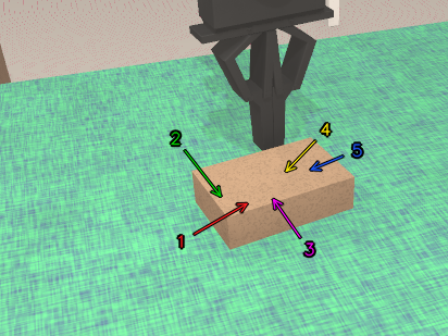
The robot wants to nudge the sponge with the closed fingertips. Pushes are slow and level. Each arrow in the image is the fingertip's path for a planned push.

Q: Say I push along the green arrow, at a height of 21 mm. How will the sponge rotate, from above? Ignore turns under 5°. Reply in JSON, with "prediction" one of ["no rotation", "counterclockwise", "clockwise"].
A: {"prediction": "counterclockwise"}
